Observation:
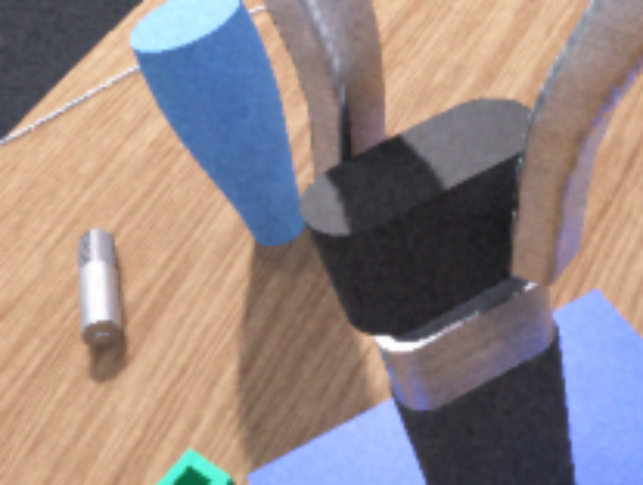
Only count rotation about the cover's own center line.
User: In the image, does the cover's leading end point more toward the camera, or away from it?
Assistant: Away
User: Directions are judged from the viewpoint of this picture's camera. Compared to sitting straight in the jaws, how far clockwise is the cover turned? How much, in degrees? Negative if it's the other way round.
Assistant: 30
